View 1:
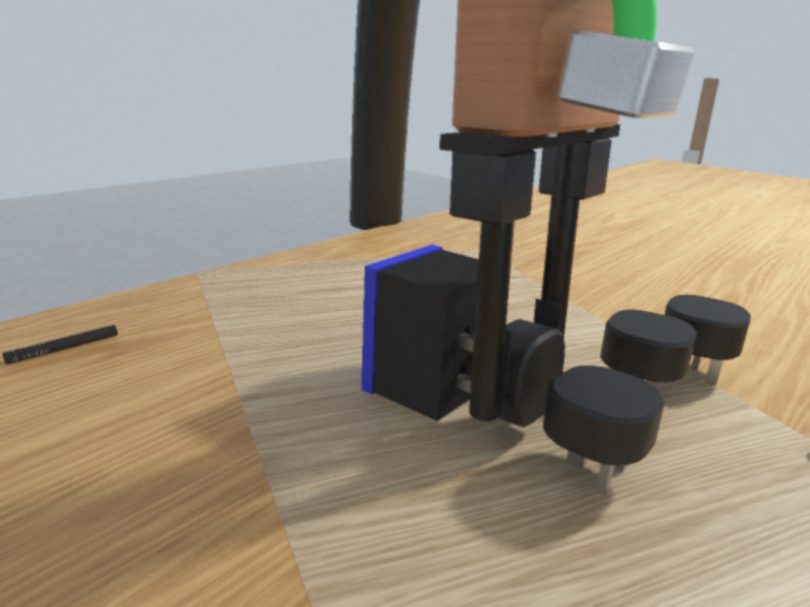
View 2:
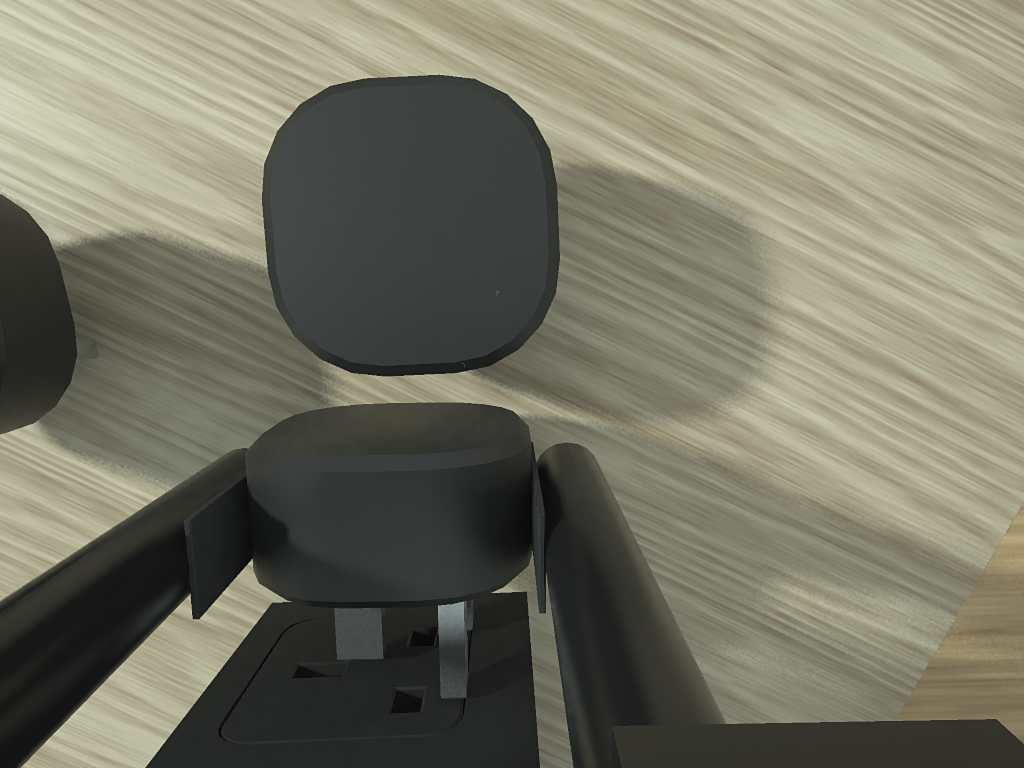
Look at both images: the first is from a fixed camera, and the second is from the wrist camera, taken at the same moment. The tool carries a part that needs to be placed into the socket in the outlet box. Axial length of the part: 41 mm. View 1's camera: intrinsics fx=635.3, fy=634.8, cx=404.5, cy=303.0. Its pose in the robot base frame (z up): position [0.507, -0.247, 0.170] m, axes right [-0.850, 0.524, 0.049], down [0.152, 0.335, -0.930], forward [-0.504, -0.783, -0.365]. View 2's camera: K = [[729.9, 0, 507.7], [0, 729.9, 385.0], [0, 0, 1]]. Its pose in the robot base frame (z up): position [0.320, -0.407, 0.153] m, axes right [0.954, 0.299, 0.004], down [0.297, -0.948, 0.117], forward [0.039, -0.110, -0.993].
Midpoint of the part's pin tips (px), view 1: [470, 354]
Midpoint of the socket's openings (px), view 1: [475, 347]
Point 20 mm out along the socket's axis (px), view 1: [509, 359]
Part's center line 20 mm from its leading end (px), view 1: [504, 365]
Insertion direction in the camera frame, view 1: [-0.78, -0.26, 0.56]
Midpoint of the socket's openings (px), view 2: [362, 667]
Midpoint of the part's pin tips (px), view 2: [405, 654]
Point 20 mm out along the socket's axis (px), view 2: [354, 557]
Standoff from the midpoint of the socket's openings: 1.8 mm
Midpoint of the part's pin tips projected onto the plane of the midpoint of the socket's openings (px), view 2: [405, 664]
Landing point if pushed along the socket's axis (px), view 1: [467, 353]
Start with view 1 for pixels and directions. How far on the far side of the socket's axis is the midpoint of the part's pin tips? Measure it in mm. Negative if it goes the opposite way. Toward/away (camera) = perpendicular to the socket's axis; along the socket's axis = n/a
-6.5
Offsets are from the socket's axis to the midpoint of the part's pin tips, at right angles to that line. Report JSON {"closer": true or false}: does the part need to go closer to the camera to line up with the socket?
{"closer": false}
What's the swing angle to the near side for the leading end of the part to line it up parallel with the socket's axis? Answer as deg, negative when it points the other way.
2
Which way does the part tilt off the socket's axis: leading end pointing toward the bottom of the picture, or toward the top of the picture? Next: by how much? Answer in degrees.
1° down
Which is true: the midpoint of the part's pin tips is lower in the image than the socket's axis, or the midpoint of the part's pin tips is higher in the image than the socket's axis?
Lower
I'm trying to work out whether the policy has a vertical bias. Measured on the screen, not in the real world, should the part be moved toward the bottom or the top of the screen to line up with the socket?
Top
